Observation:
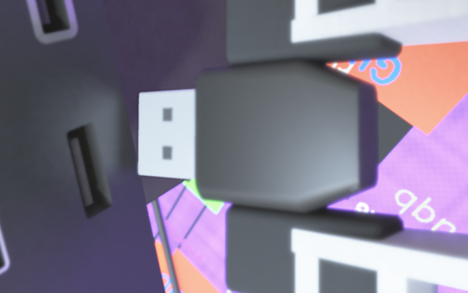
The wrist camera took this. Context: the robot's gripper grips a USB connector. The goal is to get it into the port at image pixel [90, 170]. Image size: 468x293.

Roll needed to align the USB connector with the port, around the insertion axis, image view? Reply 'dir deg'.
ccw 18
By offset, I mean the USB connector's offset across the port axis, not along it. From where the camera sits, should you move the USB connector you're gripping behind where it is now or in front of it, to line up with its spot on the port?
In front
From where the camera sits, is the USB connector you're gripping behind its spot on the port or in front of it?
Behind
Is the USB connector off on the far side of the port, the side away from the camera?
Yes
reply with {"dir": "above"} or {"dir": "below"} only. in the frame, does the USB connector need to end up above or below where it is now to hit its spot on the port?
{"dir": "below"}
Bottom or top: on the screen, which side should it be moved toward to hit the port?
bottom
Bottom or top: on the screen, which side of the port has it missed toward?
top
